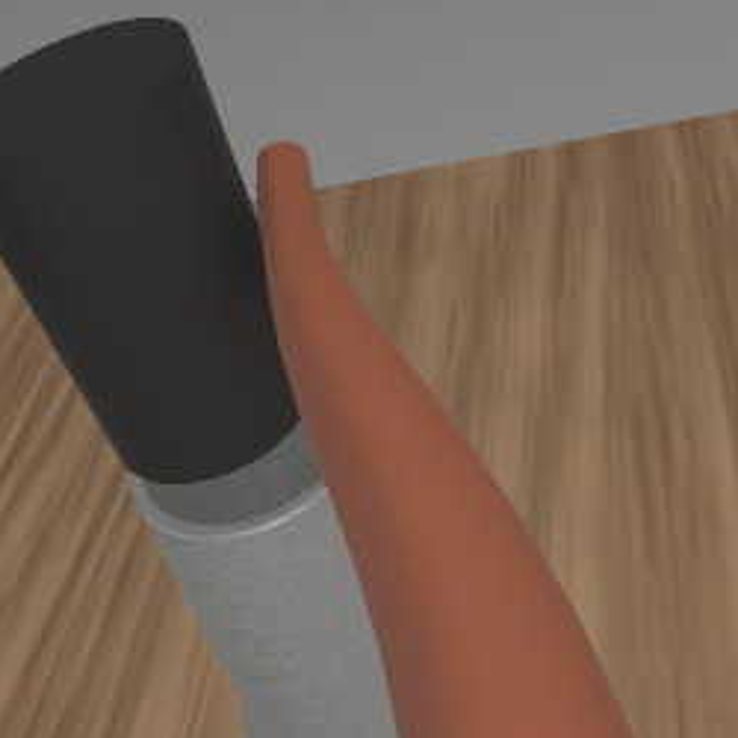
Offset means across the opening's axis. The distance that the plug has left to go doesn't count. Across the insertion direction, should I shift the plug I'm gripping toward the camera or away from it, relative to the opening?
I should shift it away from the camera.

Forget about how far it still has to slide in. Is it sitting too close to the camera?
Yes

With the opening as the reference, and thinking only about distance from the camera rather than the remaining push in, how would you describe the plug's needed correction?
Further from the camera

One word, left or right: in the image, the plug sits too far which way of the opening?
left

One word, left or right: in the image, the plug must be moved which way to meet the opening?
right
